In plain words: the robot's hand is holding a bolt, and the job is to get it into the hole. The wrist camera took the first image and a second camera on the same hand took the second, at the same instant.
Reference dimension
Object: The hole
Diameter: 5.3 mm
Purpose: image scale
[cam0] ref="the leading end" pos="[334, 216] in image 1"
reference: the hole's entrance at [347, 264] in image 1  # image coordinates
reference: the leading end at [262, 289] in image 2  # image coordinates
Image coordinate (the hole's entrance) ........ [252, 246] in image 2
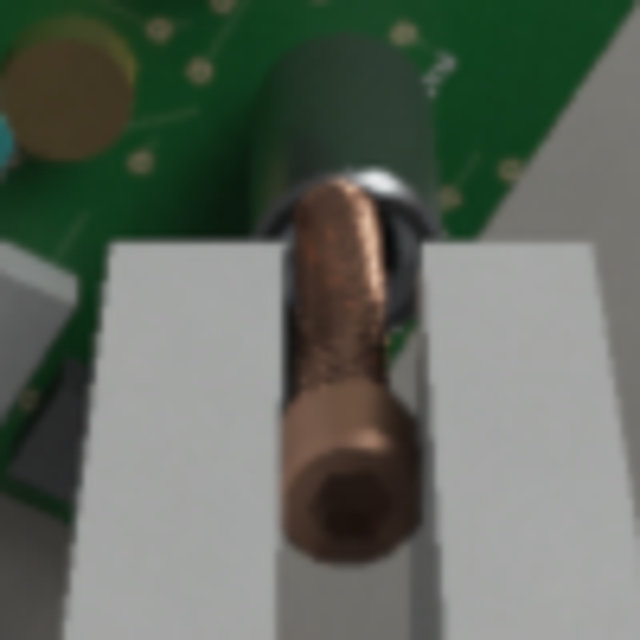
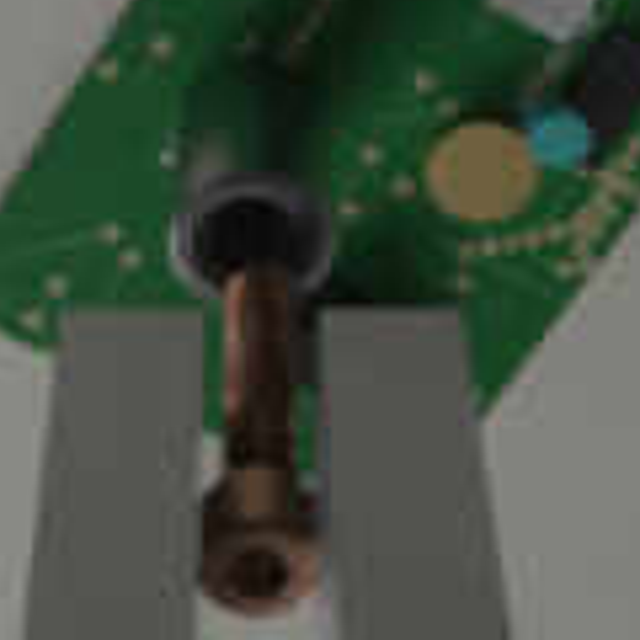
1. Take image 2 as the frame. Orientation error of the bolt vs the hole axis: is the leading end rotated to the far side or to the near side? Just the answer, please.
near side
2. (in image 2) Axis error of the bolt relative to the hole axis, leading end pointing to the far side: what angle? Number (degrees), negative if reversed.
-2
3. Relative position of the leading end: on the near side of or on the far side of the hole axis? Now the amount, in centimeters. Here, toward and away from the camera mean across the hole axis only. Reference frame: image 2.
far side, 0.27 cm
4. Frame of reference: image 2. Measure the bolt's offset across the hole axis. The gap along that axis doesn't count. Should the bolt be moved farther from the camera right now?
No
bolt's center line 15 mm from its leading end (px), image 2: [258, 508]
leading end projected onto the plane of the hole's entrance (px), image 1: [334, 213]
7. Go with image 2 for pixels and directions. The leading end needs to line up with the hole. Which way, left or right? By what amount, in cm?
left, 0.06 cm
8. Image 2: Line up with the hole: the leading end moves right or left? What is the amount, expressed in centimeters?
left, 0.06 cm
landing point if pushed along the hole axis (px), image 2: [262, 287]
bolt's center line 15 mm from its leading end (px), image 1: [347, 439]
